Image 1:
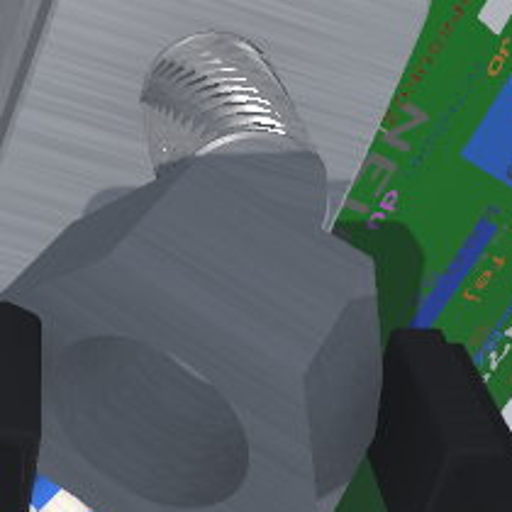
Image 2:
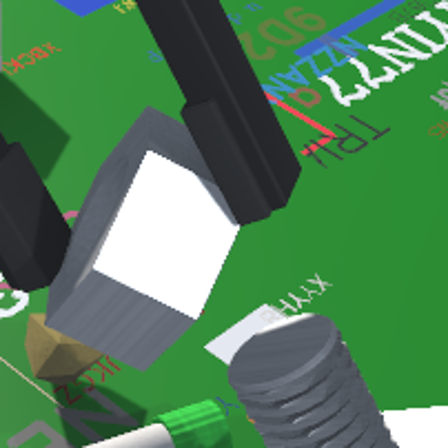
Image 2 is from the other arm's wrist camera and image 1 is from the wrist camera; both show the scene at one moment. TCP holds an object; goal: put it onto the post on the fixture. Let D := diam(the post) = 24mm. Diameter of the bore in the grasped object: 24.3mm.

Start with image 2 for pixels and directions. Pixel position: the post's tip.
(279, 348)
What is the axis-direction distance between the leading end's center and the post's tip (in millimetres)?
24
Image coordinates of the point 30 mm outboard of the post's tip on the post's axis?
(210, 219)
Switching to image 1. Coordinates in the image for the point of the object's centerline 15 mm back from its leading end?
(169, 395)
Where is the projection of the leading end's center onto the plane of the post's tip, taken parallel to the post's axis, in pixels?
(203, 222)
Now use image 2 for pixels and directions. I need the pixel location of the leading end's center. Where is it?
(194, 263)
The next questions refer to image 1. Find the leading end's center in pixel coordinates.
(227, 316)
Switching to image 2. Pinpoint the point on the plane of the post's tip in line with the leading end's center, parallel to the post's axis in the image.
(249, 362)
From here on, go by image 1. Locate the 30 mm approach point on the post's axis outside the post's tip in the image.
(290, 332)
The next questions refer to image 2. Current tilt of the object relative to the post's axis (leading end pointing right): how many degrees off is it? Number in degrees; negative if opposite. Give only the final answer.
33
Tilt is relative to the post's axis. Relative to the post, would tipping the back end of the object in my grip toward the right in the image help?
Yes
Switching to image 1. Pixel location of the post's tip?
(249, 209)
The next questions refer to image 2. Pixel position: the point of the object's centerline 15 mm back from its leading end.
(122, 227)
